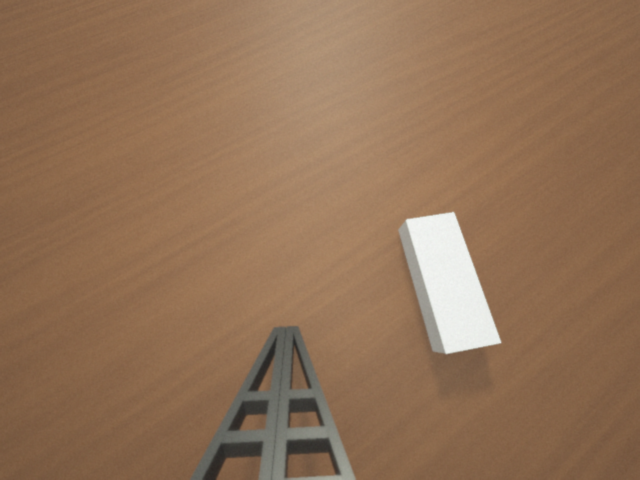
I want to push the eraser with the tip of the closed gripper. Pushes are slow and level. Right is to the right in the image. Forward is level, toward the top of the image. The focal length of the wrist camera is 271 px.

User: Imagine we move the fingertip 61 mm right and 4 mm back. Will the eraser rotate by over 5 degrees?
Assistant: Yes

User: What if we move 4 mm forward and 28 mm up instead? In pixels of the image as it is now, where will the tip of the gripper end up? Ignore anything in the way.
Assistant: (277, 318)

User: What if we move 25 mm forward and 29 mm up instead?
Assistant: (280, 245)

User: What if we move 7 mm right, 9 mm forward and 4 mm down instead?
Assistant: (306, 307)
